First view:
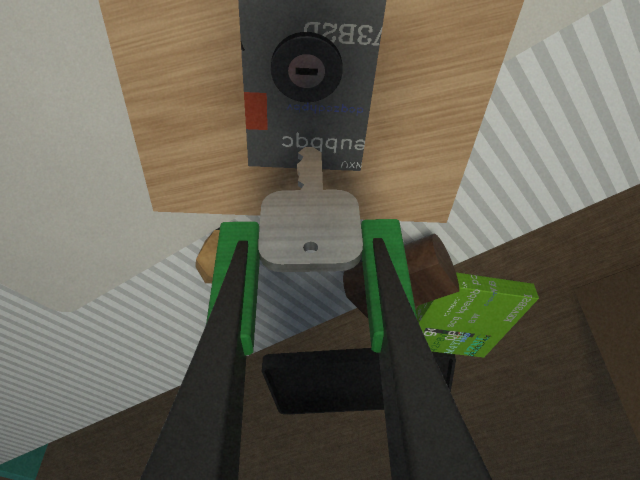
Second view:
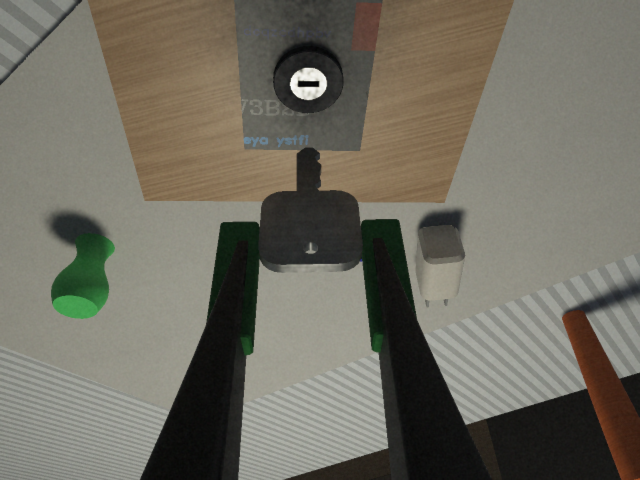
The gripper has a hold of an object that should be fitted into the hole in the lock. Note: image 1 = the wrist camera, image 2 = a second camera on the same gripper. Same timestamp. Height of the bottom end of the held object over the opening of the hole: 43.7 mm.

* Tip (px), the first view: (308, 149)
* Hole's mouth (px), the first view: (306, 71)
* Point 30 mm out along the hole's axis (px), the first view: (305, 117)
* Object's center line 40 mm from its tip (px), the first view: (310, 242)
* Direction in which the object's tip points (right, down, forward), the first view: [-0.03, -0.75, 0.66]
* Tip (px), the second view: (308, 150)
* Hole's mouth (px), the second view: (308, 84)
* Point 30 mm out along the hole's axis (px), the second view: (311, 131)
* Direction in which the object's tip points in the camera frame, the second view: [-0.03, -0.75, 0.66]
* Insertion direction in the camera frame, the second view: [-0.05, -0.76, 0.65]
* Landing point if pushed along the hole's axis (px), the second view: (304, 77)
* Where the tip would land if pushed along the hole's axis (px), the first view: (310, 78)
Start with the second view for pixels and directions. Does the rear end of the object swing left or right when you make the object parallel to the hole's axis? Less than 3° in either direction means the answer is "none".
none
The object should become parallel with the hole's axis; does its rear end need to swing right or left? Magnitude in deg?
Right, 1°
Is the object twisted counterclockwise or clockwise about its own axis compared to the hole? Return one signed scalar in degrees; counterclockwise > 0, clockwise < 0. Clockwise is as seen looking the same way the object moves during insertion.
3
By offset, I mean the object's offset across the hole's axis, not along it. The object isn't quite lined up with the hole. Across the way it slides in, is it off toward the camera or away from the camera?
toward
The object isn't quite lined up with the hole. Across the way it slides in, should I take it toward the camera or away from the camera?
away
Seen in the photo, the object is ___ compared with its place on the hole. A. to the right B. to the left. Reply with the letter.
B
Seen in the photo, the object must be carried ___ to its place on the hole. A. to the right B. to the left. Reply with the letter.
A
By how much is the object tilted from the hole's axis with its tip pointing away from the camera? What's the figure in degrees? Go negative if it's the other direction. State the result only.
1
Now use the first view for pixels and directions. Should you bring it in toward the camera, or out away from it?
In toward the camera
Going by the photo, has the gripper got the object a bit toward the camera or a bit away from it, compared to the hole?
A bit away from the camera, 3.0 mm.
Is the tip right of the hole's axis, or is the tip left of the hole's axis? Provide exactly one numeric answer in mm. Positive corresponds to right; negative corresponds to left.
1.5
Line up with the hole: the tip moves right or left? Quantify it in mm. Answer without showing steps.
Left, 1.5 mm
